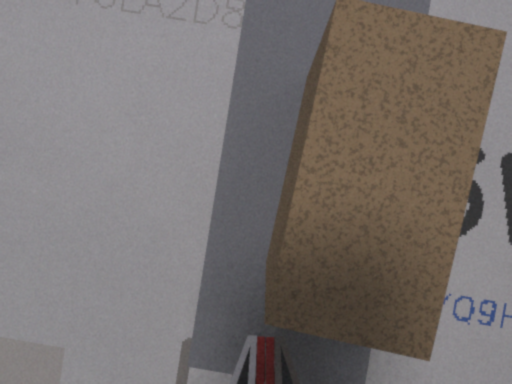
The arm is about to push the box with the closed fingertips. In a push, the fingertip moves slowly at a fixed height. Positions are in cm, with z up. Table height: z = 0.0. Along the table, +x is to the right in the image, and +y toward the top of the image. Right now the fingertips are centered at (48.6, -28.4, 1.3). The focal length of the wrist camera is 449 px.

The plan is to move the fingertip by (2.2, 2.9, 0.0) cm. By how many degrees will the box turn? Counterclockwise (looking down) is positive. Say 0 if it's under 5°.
12
